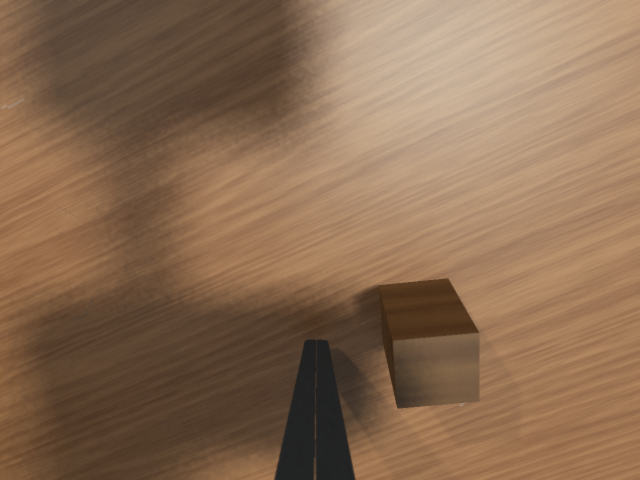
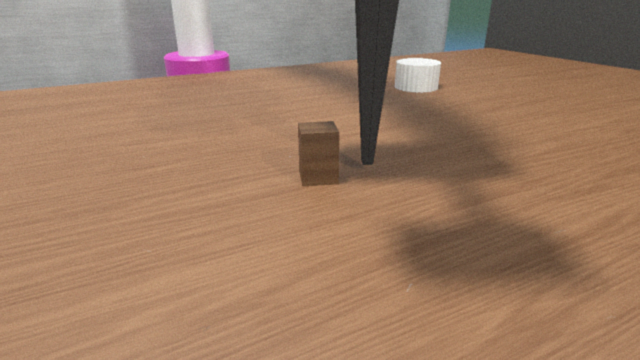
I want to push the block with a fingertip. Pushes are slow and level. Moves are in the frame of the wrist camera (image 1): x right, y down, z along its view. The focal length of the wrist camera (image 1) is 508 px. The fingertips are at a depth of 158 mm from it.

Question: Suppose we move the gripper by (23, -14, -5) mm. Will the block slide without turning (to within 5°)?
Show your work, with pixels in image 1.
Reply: The push goes from (316, 345) to (393, 303).
In image 1, it goes mostly right.
The center of mass is at (424, 338). Projected to the push's height, it's at (417, 319).
The push's line passes above the center of mass.
Pushing right, above the center of mass, turns it clockwise.
Answer: No.
